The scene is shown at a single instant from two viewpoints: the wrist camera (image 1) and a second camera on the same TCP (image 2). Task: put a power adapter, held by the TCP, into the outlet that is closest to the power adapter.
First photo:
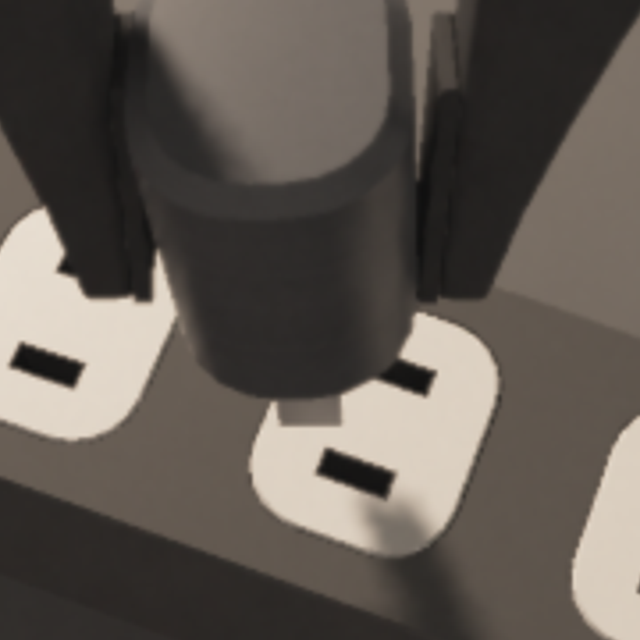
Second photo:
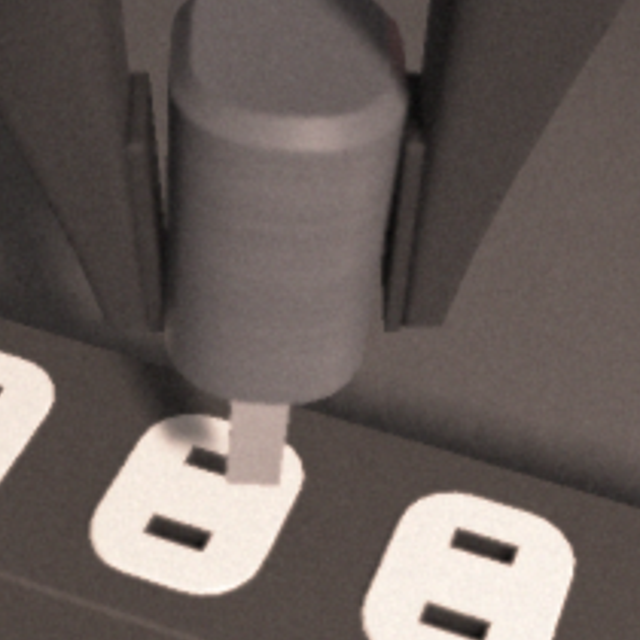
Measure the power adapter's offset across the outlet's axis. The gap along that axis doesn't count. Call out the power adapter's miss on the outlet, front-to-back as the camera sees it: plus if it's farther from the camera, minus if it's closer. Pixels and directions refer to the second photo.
-1.6 mm
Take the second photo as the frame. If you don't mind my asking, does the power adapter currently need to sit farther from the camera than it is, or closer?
farther
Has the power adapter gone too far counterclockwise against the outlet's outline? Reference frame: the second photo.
Yes
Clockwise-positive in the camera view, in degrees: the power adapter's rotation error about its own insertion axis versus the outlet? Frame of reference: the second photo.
-21°
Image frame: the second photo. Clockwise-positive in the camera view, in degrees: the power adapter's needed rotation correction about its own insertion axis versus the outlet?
21°
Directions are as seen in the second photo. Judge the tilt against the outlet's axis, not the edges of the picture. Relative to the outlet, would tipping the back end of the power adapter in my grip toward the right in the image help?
No
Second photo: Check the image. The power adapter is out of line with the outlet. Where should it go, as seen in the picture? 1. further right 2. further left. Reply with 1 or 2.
2
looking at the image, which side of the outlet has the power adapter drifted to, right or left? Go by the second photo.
right
